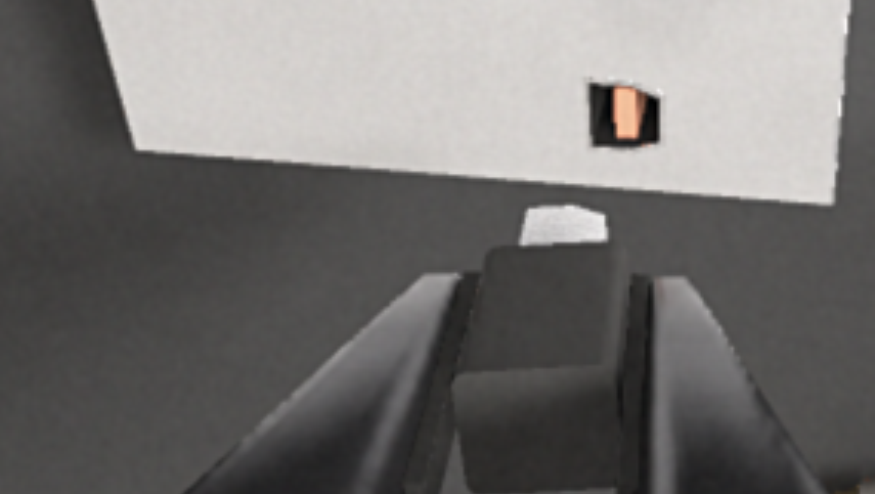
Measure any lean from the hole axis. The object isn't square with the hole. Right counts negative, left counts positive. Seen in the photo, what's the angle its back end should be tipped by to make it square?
3°
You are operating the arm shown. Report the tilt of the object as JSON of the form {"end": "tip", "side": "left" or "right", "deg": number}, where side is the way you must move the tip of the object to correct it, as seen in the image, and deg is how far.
{"end": "tip", "side": "right", "deg": 3}
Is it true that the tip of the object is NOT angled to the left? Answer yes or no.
no
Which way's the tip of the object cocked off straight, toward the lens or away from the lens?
Away
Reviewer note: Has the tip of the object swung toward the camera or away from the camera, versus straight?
The tip has swung 17° away from the camera.
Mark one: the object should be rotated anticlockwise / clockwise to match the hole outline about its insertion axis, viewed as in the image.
clockwise
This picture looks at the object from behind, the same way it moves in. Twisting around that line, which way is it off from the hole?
Counterclockwise.
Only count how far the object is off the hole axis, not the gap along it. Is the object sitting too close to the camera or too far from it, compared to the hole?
Too close
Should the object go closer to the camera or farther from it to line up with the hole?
Farther
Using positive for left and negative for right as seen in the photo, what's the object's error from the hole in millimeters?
+2.0 mm
